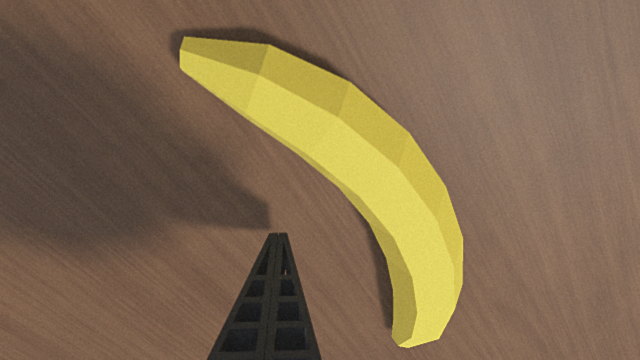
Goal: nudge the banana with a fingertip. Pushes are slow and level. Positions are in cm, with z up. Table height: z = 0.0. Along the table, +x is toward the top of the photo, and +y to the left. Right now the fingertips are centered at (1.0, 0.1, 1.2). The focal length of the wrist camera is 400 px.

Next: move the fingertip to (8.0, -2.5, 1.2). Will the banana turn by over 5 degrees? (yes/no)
yes

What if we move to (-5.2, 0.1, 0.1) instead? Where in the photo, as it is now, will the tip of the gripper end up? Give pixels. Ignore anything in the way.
(288, 337)
